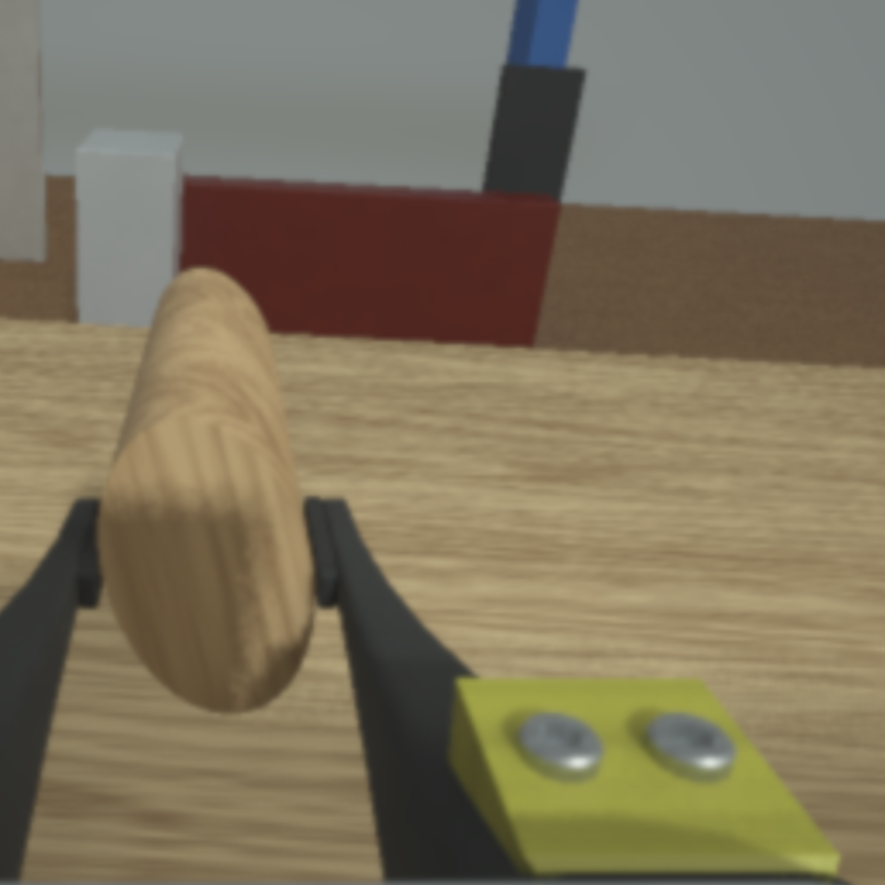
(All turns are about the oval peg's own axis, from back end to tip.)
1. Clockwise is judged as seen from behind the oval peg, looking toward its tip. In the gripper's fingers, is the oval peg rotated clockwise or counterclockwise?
Counterclockwise
